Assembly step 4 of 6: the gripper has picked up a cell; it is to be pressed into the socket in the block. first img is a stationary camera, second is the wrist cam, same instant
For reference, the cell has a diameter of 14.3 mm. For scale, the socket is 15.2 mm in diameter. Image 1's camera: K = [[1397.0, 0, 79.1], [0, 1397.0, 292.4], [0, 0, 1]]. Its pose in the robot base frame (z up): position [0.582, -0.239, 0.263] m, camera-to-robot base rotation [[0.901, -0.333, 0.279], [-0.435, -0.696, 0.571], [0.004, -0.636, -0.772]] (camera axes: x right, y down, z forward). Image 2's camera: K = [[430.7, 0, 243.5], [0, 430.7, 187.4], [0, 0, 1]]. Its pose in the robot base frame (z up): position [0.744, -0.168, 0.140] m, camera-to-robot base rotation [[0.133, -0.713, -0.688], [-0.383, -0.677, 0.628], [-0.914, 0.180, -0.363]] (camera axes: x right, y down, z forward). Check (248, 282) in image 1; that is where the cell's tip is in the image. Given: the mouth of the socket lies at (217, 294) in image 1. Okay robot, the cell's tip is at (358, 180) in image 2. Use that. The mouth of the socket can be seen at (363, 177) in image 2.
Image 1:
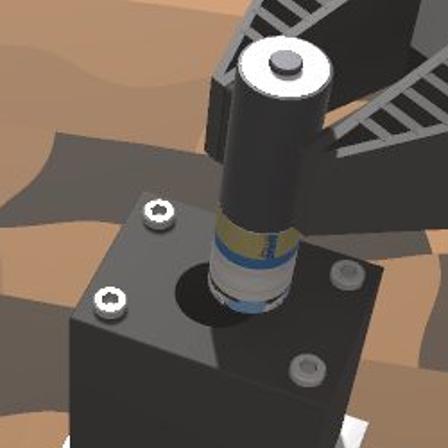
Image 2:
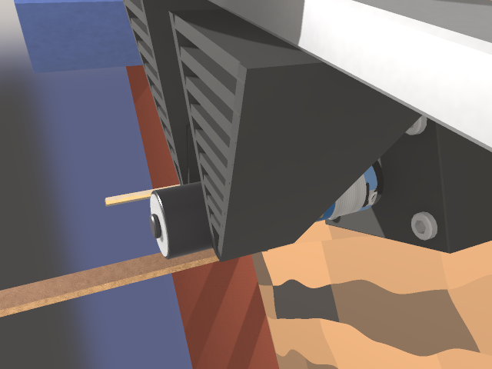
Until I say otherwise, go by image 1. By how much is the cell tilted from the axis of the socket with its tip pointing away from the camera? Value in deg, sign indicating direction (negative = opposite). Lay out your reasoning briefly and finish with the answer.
If it were straight, the cell would be seen about 40° from end-on
It's seen about 40° from end-on
Its rear end leans 40 - 40 = 0°
Answer: 0
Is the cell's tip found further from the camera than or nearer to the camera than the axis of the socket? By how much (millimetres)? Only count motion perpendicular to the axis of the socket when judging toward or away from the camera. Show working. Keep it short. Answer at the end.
Image 1: tip at (248, 282), socket at (217, 294)
Image 2: tip at (358, 180), socket at (363, 177)
Let g be the gap along the axis, d the offset away from image 1's camera, and s the offset to the right in image 1
s ≈ 5.2 mm
In image 1 it looks 2.7 mm out along the axis: 0.64 g + 0.77 d - 0.01 s = 2.7
In image 2 it looks 0.7 mm across the axis (down is positive): -1.0 d - 0.08 s = 0.7
Solving: g = 5.6 mm, d = -1.1 mm
Answer: 1.1 mm nearer
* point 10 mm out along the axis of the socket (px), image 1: (221, 257)
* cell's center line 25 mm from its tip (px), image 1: (265, 183)
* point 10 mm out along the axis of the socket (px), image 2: (331, 183)
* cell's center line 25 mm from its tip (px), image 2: (268, 201)
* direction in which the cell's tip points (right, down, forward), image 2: [0.91, -0.19, 0.37]
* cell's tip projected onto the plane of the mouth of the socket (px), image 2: (377, 177)
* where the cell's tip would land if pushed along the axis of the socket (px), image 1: (245, 302)
